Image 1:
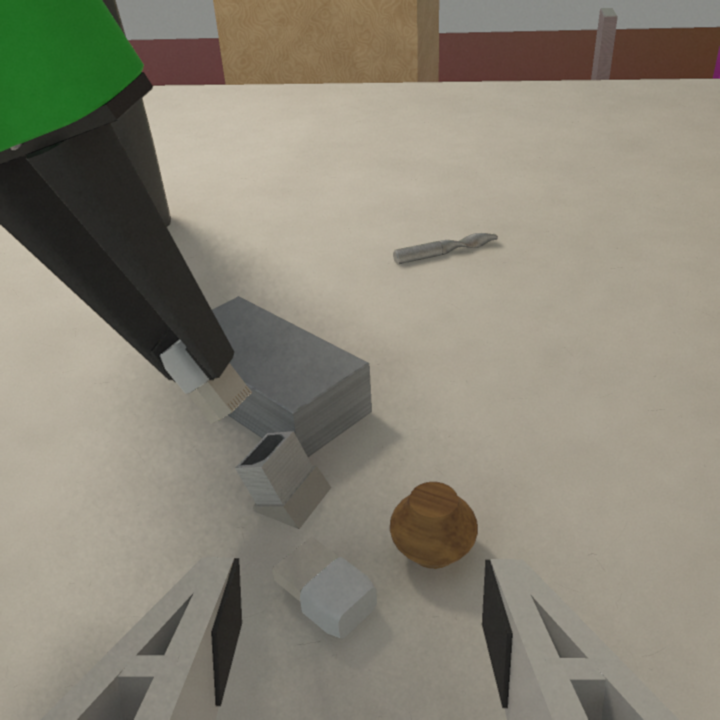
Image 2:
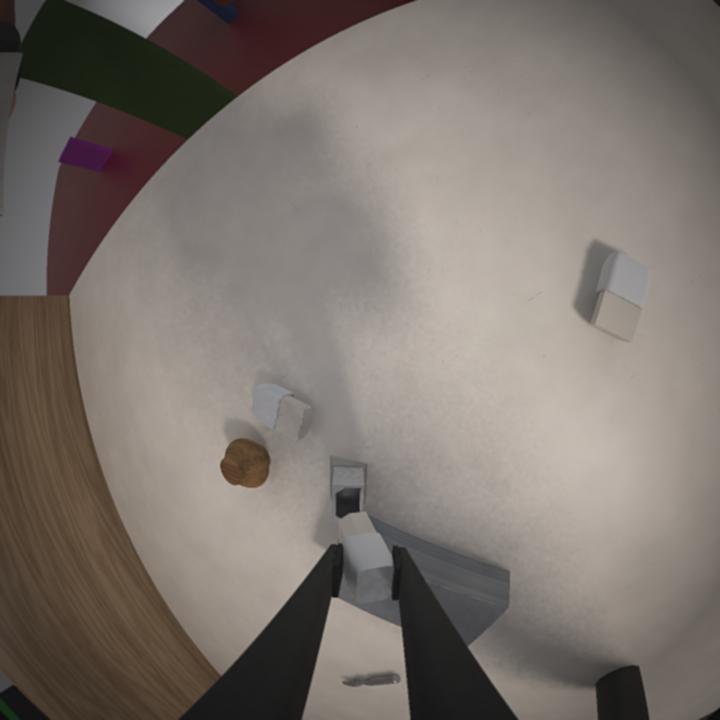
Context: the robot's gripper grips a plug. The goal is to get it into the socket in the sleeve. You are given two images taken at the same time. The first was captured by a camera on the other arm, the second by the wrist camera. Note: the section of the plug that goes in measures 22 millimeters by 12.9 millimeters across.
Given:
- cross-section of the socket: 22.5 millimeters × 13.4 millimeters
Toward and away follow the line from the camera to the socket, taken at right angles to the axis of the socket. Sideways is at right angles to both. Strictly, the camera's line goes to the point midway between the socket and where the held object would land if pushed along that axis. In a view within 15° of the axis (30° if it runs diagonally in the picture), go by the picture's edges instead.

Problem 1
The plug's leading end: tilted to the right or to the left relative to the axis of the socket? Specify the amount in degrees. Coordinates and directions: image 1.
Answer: right, 8°
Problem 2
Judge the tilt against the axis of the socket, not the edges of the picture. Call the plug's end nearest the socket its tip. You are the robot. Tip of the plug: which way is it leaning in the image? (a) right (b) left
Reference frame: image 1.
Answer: a
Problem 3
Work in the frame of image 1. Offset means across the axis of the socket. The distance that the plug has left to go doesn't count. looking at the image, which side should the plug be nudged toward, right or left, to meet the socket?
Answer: right
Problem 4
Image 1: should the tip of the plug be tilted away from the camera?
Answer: yes
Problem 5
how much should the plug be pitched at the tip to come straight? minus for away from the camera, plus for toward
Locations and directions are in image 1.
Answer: -11°
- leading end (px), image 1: (234, 406)
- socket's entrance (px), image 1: (264, 449)
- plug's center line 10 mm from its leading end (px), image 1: (220, 388)
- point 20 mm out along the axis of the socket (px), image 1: (244, 413)
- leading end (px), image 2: (351, 531)
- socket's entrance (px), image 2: (347, 505)
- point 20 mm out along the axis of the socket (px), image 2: (347, 526)
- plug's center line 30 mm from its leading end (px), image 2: (369, 573)
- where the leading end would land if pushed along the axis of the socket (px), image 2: (351, 503)
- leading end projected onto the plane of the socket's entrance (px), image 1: (259, 451)
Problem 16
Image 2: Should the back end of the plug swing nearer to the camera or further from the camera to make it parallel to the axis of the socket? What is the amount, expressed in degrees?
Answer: 0°
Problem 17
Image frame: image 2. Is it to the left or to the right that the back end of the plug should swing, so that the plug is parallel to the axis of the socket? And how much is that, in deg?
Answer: left, 13°
